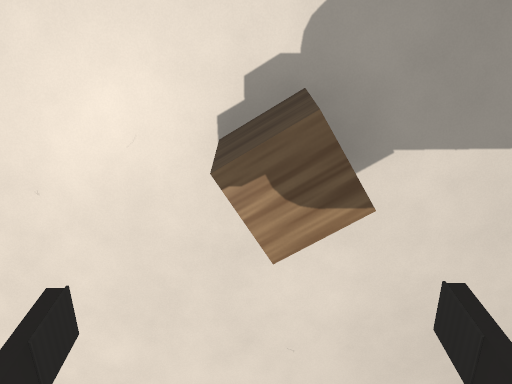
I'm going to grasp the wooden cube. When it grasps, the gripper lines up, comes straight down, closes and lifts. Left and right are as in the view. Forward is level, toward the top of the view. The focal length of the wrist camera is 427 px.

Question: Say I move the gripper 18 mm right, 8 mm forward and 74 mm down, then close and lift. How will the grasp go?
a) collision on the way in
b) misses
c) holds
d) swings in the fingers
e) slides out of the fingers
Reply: c

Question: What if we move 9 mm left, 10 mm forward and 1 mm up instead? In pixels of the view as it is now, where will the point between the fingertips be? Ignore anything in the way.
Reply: (219, 278)

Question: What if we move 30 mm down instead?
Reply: (255, 250)

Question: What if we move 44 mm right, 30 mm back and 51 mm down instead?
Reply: (364, 286)

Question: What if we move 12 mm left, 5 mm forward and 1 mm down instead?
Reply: (211, 290)

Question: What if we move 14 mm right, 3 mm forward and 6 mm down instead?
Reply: (305, 285)

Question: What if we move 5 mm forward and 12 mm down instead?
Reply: (255, 268)
